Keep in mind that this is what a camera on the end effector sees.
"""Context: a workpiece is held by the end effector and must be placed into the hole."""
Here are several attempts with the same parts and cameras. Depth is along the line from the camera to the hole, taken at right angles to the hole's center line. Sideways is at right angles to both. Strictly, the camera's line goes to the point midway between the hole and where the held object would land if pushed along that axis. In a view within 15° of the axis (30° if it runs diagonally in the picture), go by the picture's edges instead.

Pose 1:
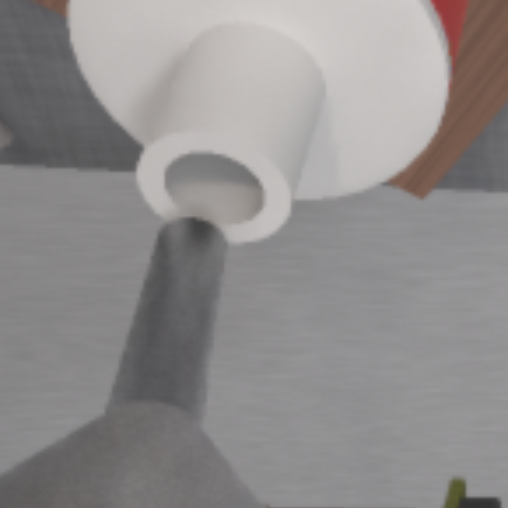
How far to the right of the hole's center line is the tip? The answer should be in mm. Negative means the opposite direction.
0
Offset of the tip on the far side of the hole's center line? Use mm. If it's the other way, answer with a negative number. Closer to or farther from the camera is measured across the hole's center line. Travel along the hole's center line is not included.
7
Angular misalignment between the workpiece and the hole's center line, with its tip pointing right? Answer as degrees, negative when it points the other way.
-5.5
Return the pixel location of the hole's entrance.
(214, 189)
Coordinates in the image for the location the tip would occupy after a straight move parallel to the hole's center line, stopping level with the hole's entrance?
(199, 224)

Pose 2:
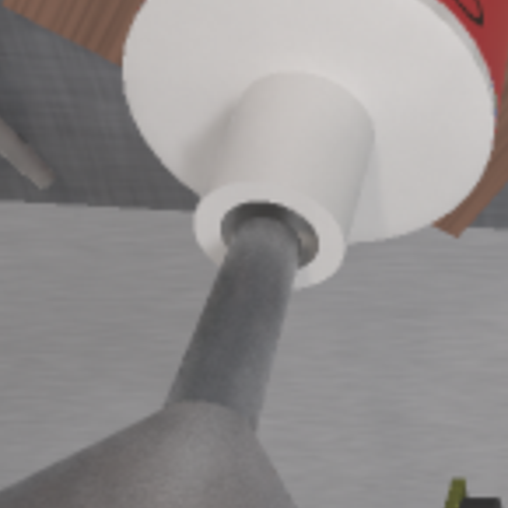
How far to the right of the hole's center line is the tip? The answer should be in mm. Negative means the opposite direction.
0
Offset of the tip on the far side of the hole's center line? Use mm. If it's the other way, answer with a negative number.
0
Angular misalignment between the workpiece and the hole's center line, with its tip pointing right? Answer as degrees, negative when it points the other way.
0.0
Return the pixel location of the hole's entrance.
(269, 237)
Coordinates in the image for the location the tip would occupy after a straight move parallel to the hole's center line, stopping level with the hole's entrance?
(269, 237)

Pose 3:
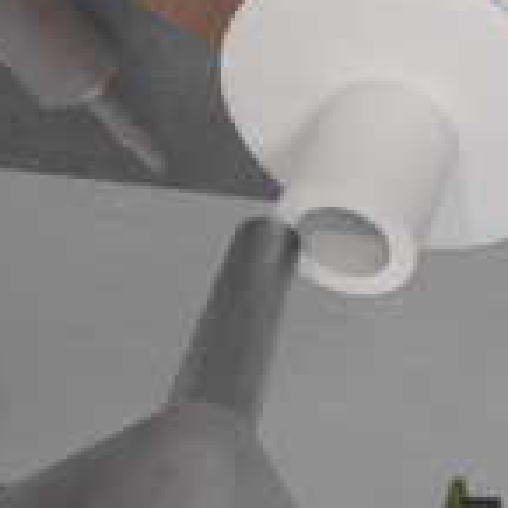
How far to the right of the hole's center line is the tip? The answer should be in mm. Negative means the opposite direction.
-8
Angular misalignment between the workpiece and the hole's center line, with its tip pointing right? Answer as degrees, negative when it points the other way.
-6.2
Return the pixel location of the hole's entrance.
(343, 242)
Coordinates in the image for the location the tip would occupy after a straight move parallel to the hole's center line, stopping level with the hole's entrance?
(274, 230)

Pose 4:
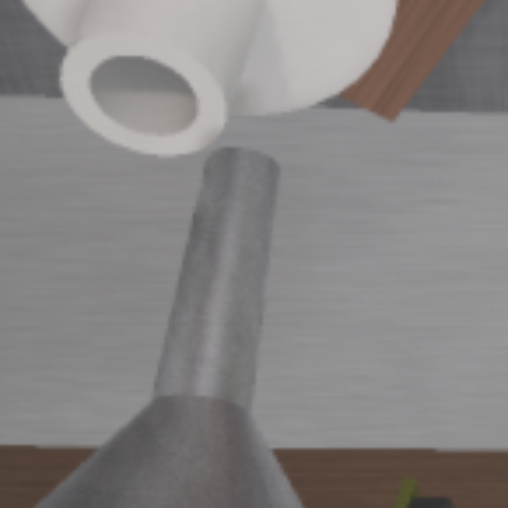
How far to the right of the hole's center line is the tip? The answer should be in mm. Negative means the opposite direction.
13
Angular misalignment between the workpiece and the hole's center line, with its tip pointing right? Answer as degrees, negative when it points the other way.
-7.9
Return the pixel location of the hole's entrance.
(144, 96)
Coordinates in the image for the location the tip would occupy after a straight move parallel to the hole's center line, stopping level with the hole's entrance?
(254, 130)

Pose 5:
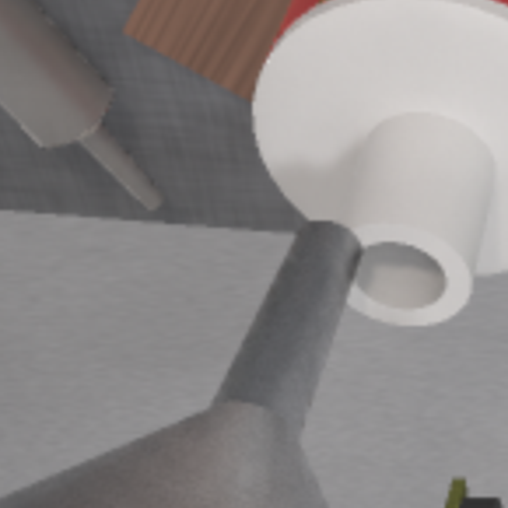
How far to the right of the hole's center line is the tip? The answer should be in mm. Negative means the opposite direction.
-9
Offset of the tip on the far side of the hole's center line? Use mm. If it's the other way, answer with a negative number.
-3
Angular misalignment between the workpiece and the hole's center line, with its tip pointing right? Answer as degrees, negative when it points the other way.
3.1
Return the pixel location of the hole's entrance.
(398, 276)
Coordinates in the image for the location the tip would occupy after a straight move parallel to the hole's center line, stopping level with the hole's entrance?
(330, 242)

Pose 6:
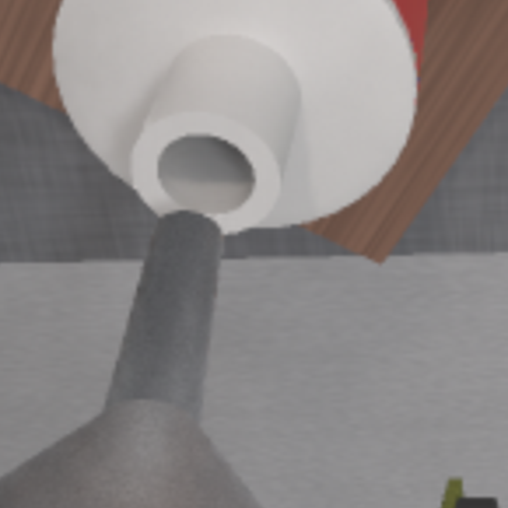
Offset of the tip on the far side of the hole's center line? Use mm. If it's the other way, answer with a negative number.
2
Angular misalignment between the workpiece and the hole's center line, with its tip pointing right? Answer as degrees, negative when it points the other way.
-5.3
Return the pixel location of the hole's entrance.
(206, 175)
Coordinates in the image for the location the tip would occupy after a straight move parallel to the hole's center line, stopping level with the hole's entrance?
(204, 190)

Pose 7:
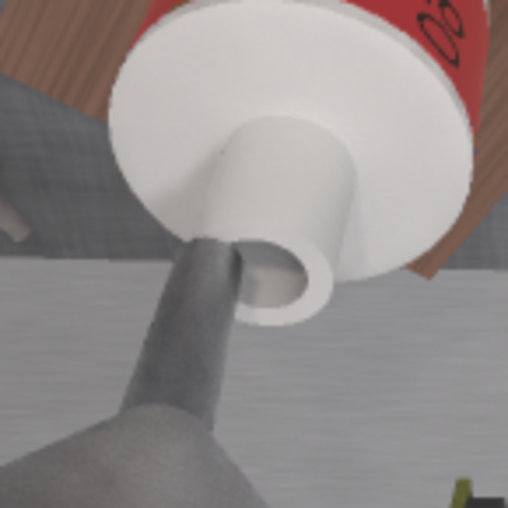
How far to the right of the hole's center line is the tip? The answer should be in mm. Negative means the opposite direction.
-6
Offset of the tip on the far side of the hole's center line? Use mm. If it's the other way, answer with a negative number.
-1
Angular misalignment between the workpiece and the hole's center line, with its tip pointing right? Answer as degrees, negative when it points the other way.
-1.6
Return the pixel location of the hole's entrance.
(259, 274)
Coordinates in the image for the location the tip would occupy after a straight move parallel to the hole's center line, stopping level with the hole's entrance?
(212, 256)
